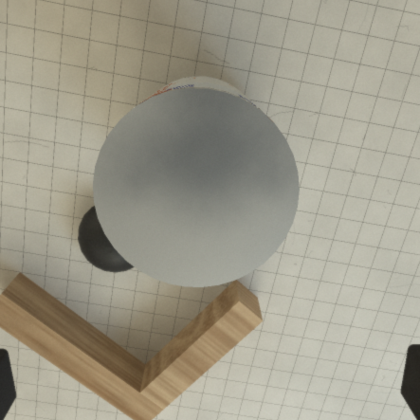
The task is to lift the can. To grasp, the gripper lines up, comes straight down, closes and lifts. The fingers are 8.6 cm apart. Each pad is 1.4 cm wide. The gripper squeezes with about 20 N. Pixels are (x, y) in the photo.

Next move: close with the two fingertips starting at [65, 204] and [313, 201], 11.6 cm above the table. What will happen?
The fingers miss it, and close on air.
